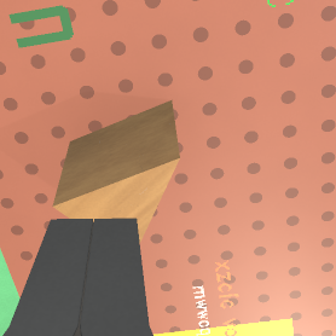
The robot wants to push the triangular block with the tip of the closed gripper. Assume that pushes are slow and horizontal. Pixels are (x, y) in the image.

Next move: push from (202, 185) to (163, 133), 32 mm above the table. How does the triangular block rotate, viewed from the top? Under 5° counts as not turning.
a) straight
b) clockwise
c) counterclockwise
c
